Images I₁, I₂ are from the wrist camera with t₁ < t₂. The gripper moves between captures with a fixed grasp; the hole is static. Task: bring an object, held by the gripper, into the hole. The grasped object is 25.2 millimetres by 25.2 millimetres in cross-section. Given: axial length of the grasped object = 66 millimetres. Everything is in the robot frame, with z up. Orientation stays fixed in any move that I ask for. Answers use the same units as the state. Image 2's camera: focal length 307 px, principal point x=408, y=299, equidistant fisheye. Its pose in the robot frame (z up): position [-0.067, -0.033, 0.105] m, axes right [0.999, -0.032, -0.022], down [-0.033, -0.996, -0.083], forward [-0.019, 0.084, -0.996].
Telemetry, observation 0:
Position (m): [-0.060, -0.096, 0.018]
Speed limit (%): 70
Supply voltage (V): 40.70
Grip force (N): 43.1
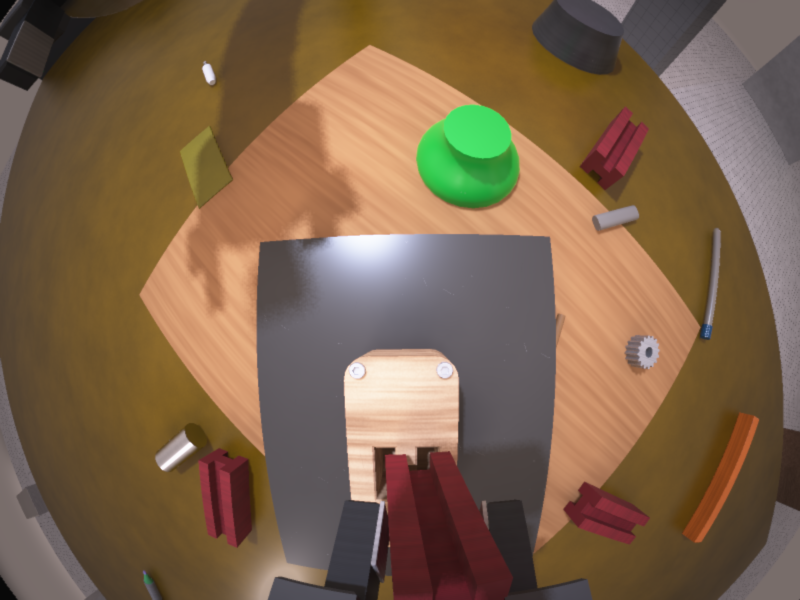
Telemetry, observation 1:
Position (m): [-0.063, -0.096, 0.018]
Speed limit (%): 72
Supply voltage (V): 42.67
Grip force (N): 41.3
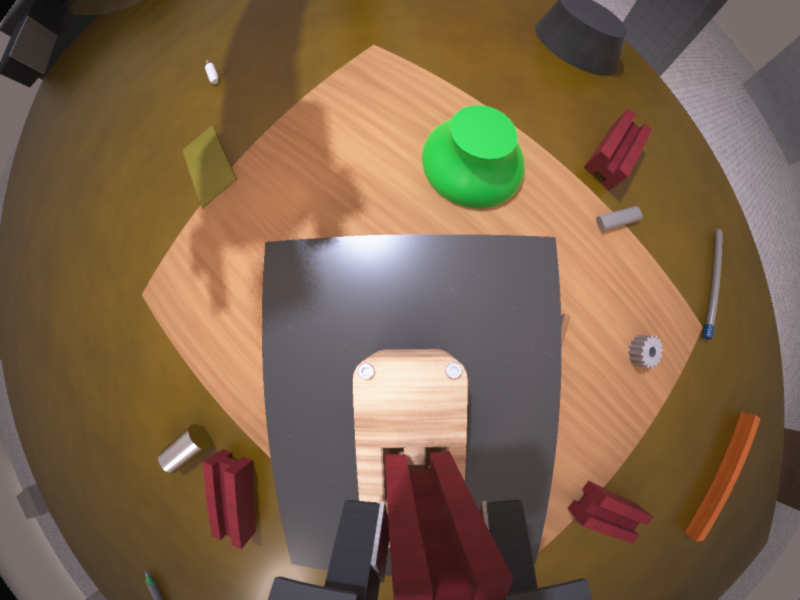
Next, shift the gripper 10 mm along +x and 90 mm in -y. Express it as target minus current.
[0.010, -0.090, 0.000]
